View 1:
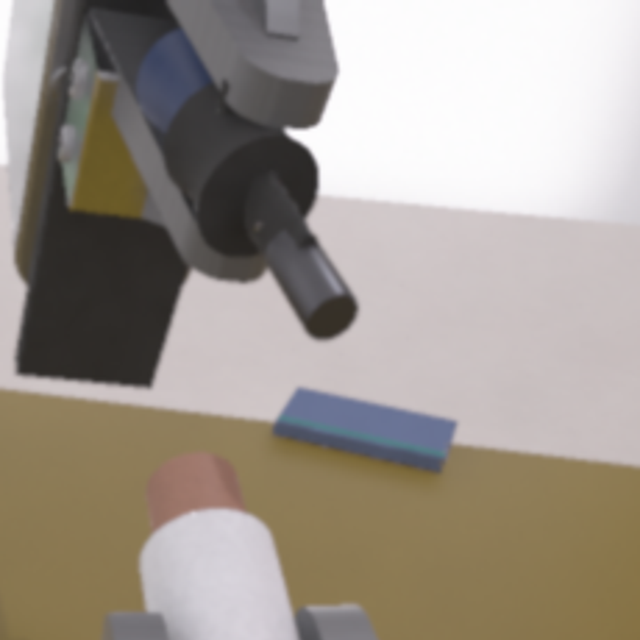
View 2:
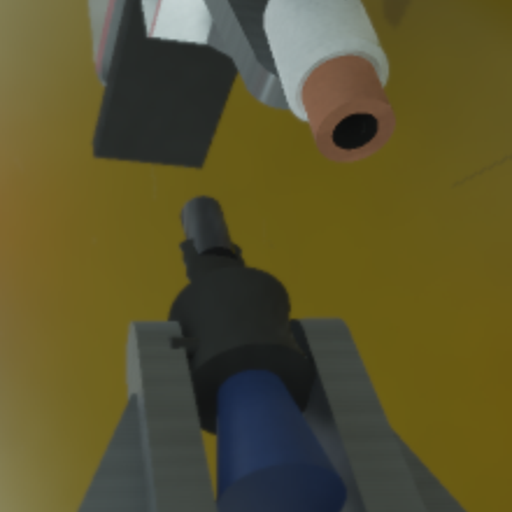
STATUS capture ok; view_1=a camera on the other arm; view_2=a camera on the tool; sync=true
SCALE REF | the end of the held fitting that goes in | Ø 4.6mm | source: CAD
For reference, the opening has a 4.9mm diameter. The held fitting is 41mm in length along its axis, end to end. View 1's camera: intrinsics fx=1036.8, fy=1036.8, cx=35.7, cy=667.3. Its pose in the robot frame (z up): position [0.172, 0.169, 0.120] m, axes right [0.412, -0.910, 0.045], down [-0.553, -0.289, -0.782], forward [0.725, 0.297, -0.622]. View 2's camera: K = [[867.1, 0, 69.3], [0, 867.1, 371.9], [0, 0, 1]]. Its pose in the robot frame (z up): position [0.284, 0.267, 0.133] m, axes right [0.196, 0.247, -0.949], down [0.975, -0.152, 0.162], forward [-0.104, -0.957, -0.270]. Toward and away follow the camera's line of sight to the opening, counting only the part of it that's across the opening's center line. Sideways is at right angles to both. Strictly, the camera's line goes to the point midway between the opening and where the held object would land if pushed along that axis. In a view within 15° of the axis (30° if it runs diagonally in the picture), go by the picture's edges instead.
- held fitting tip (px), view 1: (332, 318)
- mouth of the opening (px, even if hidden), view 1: (191, 487)
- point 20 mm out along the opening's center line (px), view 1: (163, 352)
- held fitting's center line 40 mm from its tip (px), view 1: (186, 83)
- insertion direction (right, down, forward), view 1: [0.06, 0.80, -0.60]
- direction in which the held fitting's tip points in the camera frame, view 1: [0.22, 0.80, -0.56]
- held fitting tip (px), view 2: (200, 212)
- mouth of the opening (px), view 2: (355, 131)
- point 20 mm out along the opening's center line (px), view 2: (406, 266)
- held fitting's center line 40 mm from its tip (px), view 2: (278, 496)
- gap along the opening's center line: 4 mm
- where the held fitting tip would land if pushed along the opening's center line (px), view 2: (196, 189)
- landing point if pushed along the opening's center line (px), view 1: (343, 347)
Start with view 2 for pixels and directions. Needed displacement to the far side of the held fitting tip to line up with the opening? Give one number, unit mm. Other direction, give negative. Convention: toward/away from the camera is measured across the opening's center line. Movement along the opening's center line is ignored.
-1
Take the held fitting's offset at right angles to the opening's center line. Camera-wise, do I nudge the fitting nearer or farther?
nearer
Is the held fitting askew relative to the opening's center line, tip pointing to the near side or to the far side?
far side
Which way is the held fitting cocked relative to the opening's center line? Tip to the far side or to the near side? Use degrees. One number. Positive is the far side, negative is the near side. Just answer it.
9
